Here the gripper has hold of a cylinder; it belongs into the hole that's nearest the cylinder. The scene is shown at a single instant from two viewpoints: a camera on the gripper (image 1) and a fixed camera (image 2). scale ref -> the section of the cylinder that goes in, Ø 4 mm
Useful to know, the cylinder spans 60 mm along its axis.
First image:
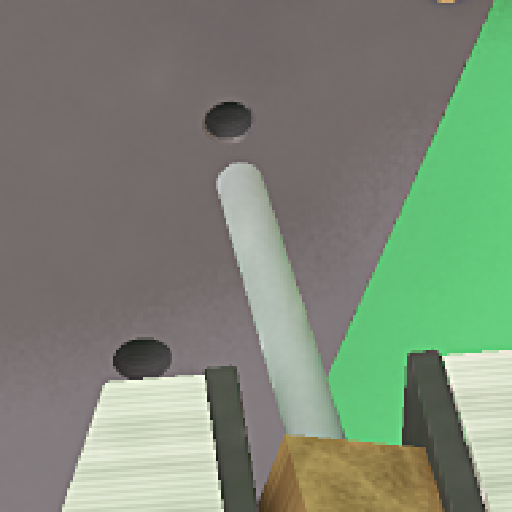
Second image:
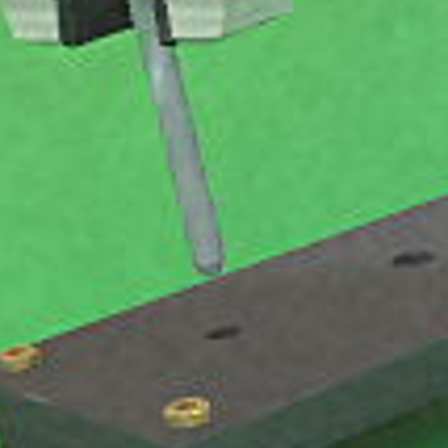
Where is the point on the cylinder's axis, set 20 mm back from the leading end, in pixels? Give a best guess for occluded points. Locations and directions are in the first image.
[281, 320]
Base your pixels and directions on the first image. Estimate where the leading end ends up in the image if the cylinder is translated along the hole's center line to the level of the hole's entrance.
[226, 118]
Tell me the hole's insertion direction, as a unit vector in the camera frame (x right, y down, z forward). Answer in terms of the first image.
[-0.07, -0.52, 0.85]
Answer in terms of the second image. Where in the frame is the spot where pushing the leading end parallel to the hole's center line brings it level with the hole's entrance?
[222, 333]
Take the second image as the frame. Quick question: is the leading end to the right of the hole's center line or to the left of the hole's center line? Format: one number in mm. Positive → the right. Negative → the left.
-0.1
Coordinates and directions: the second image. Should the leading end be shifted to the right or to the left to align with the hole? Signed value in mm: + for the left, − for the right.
-0.1
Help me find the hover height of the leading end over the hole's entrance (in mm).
6.6 mm
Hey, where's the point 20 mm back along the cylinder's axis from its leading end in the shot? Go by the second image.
[174, 117]
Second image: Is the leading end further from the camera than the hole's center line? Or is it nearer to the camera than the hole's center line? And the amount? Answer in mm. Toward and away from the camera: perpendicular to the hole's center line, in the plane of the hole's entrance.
nearer, 0.6 mm
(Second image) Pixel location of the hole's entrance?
[223, 331]
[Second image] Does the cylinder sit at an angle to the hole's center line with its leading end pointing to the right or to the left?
right
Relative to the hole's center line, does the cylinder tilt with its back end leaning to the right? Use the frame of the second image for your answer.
no
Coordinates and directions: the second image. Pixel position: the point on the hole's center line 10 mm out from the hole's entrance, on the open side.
[210, 250]
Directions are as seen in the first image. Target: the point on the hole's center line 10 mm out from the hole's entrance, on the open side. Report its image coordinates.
[242, 195]
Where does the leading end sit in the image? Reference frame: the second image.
[213, 279]
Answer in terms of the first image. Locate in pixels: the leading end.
[234, 165]
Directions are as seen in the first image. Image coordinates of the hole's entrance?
[228, 123]
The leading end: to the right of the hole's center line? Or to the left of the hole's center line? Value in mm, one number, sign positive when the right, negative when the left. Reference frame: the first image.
-0.2
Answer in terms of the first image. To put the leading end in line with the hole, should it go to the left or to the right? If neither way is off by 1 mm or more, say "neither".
neither
